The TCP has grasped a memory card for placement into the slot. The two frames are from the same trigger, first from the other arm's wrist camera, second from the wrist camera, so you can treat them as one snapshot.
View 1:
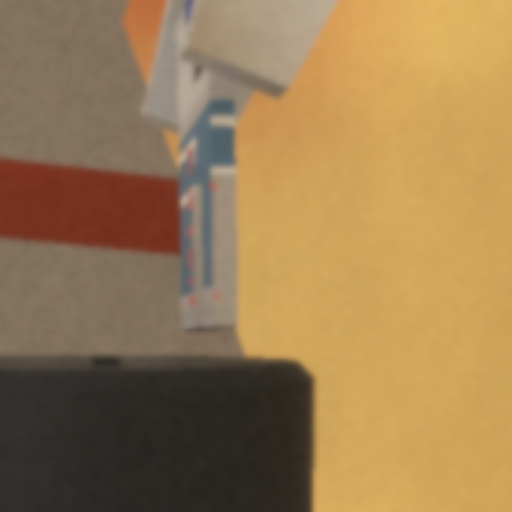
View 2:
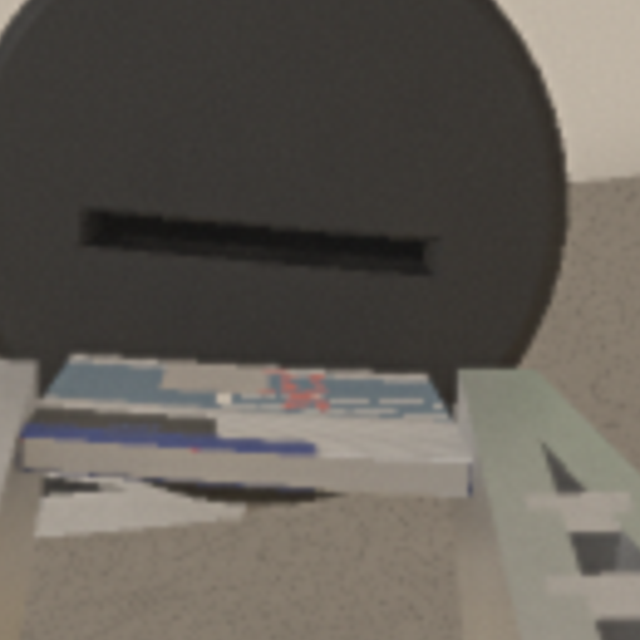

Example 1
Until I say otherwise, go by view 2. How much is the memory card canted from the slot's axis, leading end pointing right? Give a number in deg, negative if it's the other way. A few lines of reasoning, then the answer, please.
Leading end at (248, 381)
30 mm back along its center line: (245, 461)
If it were straight, that would be at (234, 464)
The difference has a component of 11.7 px right
At about 18.72 px/mm, that's 11.7 / 18.72 = 0.6 mm
Its tail end leans asin(0.6 / 30) = 1° that way, so its leading end points left
Answer: -1

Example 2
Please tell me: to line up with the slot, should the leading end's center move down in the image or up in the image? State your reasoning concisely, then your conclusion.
Leading end at (248, 381), slot at (259, 245)
Gap along the axis ≈ 2.8 mm
Pushed straight in, it lands at (249, 374)
Its miss has a component of 130.0 px down in the image
Scale that way ≈ 14.29 px/mm
Offset = 130.0 / 14.29 = 9.1 mm
Answer: Up

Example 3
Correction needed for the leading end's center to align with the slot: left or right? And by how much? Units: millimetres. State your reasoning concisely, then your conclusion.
Leading end at (248, 381), slot at (259, 245)
Gap along the axis ≈ 2.8 mm
Pushed straight in, it lands at (249, 374)
Its miss has a component of 9.6 px left
Scale that way ≈ 14.51 px/mm
Offset = 9.6 / 14.51 = 0.7 mm
Answer: Right, 0.7 mm

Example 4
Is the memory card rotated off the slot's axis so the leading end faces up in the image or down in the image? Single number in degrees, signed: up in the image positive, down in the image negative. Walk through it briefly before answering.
Leading end at (248, 381)
30 mm back along its center line: (245, 461)
If it were straight, that would be at (234, 464)
The difference has a component of 3.1 px up in the image
At about 18.12 px/mm, that's 3.1 / 18.12 = 0.2 mm
Its tail end leans asin(0.2 / 30) = 0° that way
Answer: 0
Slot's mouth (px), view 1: (108, 360)
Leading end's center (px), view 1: (207, 329)
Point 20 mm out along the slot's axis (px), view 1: (108, 144)
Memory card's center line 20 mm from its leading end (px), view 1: (203, 115)
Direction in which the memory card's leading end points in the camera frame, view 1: [0.01, 1.00, -0.07]
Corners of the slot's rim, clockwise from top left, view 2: (85, 210), (437, 241), (434, 277), (82, 246)
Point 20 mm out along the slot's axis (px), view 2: (252, 273)
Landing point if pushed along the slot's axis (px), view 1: (207, 360)
